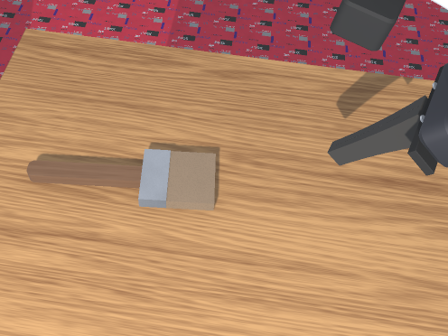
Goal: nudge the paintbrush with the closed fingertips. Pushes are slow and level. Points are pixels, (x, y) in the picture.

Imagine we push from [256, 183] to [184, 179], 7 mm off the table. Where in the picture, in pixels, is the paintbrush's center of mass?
[145, 177]

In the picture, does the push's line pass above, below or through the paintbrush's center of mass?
Through it

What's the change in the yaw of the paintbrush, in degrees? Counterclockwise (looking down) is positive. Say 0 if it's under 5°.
0
